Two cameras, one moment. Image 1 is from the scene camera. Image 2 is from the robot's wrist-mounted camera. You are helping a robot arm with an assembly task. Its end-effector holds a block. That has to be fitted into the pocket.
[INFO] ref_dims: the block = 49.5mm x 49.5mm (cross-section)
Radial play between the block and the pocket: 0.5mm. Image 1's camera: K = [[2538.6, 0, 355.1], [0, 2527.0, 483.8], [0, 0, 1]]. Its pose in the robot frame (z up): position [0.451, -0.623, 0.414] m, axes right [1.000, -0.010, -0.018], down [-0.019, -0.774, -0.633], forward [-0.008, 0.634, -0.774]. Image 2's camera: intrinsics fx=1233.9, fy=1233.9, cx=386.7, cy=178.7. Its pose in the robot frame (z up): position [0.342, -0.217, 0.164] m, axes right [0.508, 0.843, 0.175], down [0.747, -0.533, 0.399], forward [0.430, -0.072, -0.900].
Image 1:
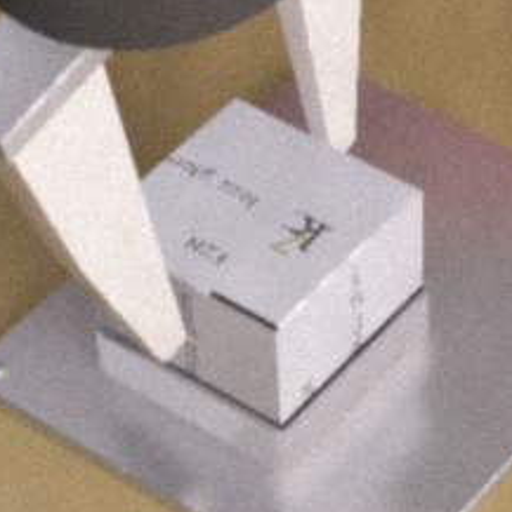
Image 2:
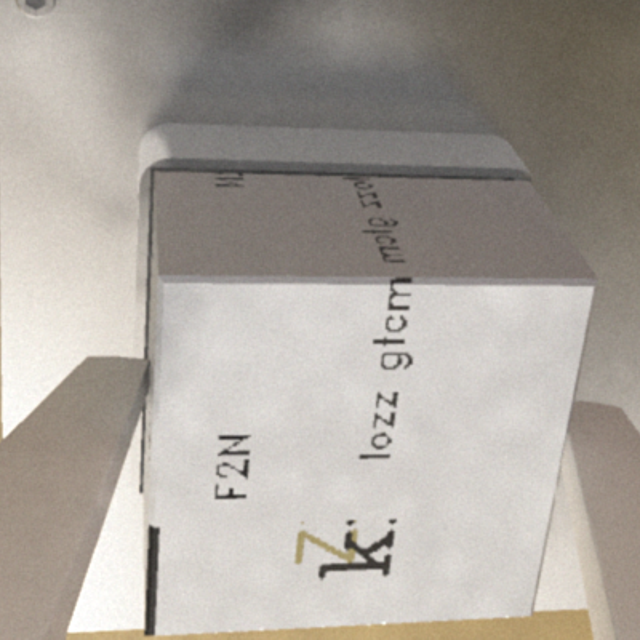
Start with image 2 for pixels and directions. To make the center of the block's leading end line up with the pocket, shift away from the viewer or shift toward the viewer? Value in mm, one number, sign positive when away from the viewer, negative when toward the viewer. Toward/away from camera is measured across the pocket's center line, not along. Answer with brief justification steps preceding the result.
Image 2: leading end at (330, 338), pocket at (329, 340)
Image 1: leading end at (260, 304), pocket at (262, 307)
Let g be the gap along the axis, d the offset away from image 2's camera, and s the offset to the right in image 2
s ≈ 0.1 mm
In image 2 it looks -0.2 mm out along the axis: 0.53 g + 0.85 d = -0.2
In image 1 it looks 0.5 mm out along the axis: 0.69 g - 0.29 d + 0.67 s = 0.5
Solving: g = 0.4 mm, d = -0.5 mm
So: 0.5

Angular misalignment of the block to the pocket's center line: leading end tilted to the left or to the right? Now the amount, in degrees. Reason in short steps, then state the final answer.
Leading end at (330, 338)
20 mm back along its center line: (353, 422)
If it were straight, that would be at (352, 421)
The difference has a component of 1.2 px to the right
At about 8.1 px/mm, that's 1.2 / 8.1 = 0.1 mm
Its rear end leans asin(0.1 / 20) = 0° that way
So: 0°

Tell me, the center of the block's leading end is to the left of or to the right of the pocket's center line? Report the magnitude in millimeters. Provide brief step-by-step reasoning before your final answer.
Leading end at (330, 338), pocket at (329, 340)
Gap along the axis ≈ 0.4 mm
Pushed straight in, it lands at (330, 336)
Its miss has a component of 0.8 px to the right
Scale that way ≈ 7.23 px/mm
Offset = 0.8 / 7.23 = 0.1 mm
So: 0.1 mm right

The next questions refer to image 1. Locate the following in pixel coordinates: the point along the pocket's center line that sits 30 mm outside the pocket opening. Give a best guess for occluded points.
(255, 207)

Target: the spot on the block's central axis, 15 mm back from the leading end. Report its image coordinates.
(257, 255)

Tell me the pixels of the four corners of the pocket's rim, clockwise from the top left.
(96, 326), (243, 192), (426, 287), (283, 431)

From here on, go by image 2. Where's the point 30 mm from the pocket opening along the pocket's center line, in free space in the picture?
(364, 472)

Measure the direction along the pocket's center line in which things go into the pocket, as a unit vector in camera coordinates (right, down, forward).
[-0.17, -0.40, 0.90]

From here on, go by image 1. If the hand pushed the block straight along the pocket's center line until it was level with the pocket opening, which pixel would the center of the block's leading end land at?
(260, 306)
